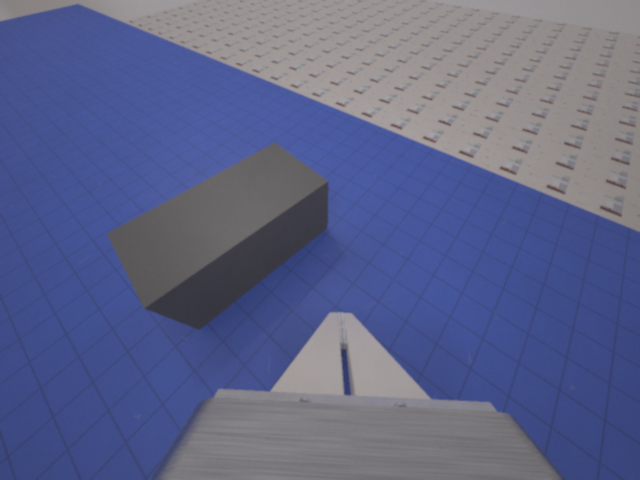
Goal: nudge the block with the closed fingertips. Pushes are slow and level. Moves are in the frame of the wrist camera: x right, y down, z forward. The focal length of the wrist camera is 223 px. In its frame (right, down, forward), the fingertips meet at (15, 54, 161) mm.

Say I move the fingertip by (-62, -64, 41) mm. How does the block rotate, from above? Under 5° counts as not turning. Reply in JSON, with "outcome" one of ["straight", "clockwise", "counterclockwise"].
{"outcome": "counterclockwise"}

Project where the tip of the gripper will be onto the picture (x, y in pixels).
(267, 229)

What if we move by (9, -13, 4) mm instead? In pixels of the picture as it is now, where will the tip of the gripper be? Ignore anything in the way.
(352, 296)

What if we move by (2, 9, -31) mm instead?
(349, 348)
